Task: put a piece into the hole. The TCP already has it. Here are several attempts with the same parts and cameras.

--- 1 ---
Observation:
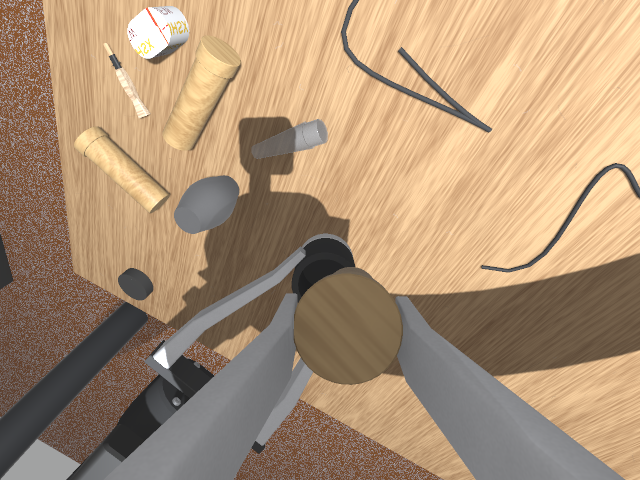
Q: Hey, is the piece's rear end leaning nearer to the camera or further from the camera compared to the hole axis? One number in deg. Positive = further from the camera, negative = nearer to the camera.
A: -15

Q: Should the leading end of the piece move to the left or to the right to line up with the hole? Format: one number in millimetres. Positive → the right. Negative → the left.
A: -14.5

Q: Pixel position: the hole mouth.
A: (325, 285)

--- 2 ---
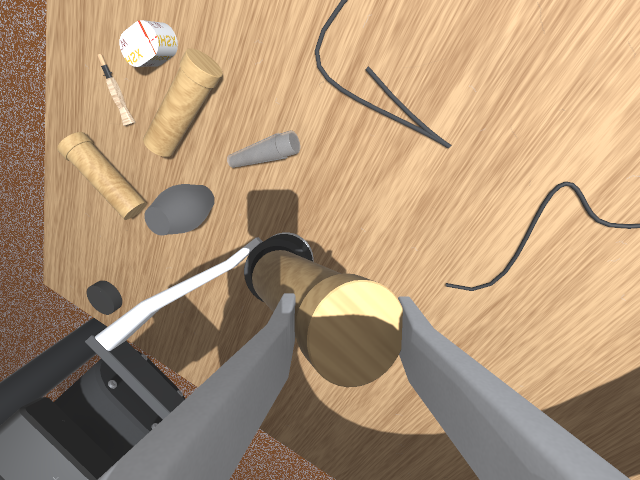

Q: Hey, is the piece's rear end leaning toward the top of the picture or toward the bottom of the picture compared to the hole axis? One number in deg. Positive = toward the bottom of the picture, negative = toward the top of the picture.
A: 0

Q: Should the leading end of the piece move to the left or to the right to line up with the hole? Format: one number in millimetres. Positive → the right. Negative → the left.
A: -3.3

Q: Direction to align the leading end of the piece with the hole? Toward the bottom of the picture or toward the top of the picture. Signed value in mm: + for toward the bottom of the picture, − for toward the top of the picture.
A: 1.1

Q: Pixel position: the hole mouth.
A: (277, 272)

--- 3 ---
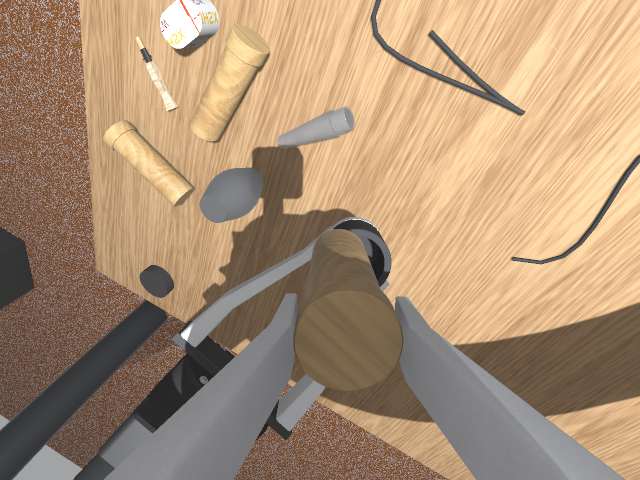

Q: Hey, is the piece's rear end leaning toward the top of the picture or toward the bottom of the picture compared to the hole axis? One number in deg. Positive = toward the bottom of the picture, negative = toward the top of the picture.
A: 2

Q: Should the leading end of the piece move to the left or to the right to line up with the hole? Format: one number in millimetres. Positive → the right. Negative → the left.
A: 10.2

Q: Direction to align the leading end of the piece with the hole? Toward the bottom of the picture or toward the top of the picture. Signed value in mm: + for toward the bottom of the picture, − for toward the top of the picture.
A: 6.7

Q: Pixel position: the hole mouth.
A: (356, 263)

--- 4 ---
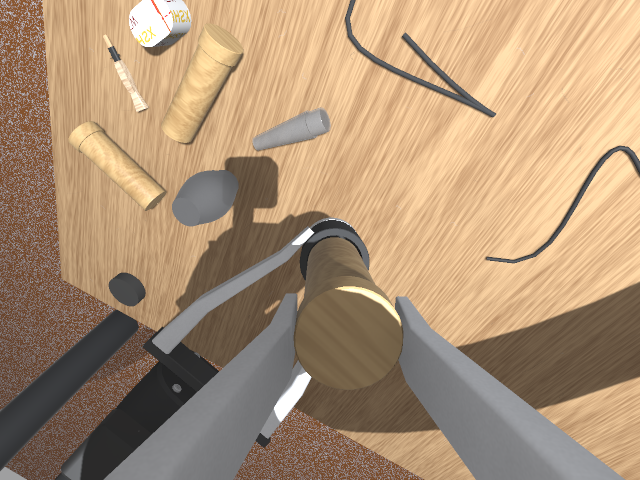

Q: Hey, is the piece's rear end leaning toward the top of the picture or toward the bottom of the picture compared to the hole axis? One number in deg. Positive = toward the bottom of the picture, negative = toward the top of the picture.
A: 0

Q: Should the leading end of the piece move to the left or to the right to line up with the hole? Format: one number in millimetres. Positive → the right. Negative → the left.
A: 0.5

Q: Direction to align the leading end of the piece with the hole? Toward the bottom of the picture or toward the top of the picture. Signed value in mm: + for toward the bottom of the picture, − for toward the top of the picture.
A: 1.0

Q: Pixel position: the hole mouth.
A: (334, 262)
